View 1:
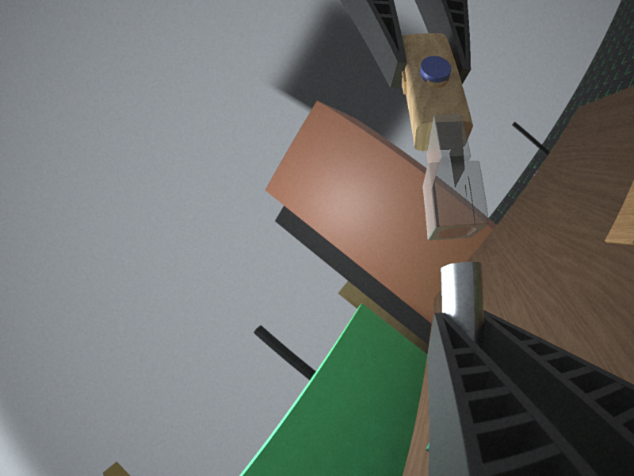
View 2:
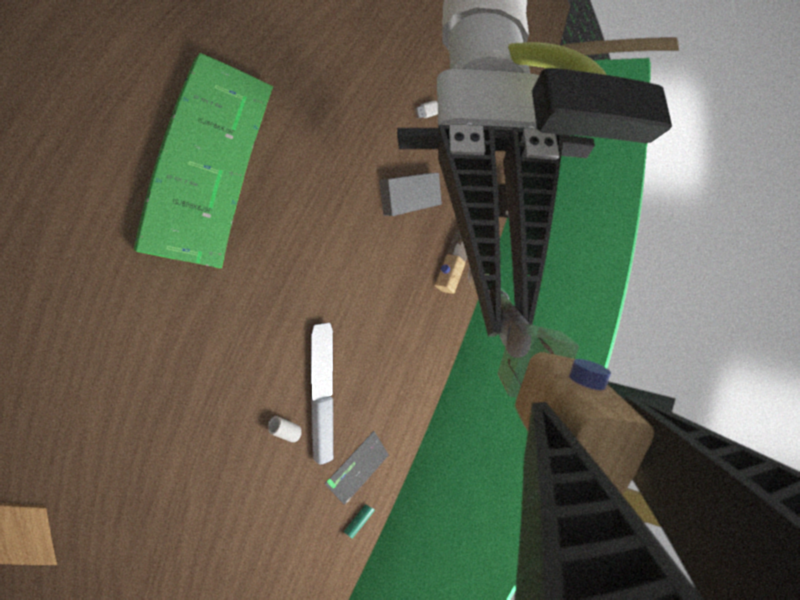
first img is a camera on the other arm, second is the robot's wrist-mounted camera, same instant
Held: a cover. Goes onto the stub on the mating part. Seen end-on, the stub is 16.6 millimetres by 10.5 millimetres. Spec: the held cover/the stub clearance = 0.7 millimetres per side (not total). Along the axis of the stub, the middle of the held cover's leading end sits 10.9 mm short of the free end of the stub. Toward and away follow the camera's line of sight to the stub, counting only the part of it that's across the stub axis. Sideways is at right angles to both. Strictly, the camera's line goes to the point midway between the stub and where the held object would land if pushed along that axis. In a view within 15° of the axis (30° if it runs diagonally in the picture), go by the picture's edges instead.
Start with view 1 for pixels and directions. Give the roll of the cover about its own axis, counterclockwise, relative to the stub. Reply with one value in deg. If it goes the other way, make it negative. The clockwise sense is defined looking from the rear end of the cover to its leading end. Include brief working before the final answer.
Across its leading end, its midline runs from (431, 234) to (480, 231)
Matched to the stub, that would run from (432, 233) to (478, 232)
So it's rolled about 12° clockwise
=> -12
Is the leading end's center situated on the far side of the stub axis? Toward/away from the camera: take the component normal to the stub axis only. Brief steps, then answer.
View 1: leading end at (456, 233), stub at (460, 265)
View 2: leading end at (524, 352), stub at (519, 339)
Let g be the gap along the axis, d the offset away from view 1's camera, and s the offset to the right in view 1
s ≈ -0.8 mm
In view 1 it looks 10.6 mm out along the axis: 0.99 g - 0.12 d = 10.6
In view 2 it looks -0.9 mm across the axis (right is positive): -0.87 d - 0.49 s = -0.9
Solving: g = 10.9 mm, d = 1.5 mm
=> yes
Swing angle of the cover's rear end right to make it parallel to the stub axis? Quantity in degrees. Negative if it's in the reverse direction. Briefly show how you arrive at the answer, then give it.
Leading end at (456, 233)
50 mm back along its center line: (435, 101)
If it were straight, that would be at (437, 104)
The difference has a component of 1.0 px left
At about 2.57 px/mm, that's 1.0 / 2.57 = 0.4 mm
Its rear end leans asin(0.4 / 50) = 0° that way
=> 0
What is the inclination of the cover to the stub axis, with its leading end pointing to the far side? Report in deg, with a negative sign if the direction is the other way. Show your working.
Leading end at (456, 233)
50 mm back along its center line: (435, 101)
If it were straight, that would be at (437, 104)
The difference has a component of 3.5 px to the near side
At about 1.55 px/mm, that's 3.5 / 1.55 = 2.3 mm
Its rear end leans asin(2.3 / 50) = 3° that way, so its leading end points to the far side
=> 3
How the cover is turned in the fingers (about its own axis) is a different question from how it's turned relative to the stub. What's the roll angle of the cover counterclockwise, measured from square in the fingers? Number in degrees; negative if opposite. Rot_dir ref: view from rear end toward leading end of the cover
-12
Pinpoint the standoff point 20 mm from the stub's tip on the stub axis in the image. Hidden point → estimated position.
(455, 204)
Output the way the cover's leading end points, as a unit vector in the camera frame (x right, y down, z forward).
[0.01, 0.98, -0.19]
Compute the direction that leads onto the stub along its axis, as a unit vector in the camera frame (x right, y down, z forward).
[-0.02, 0.97, -0.22]
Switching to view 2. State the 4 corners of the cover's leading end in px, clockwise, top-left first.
(512, 320), (552, 329), (535, 382), (496, 374)
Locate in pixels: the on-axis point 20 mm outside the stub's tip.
(530, 356)
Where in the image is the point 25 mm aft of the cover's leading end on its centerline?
(542, 376)
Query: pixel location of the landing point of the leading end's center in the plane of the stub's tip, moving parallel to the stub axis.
(518, 343)
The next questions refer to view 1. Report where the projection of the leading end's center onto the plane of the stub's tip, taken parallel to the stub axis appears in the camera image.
(458, 266)
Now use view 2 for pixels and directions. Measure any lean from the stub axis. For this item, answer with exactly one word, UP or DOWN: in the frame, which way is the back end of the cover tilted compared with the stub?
UP
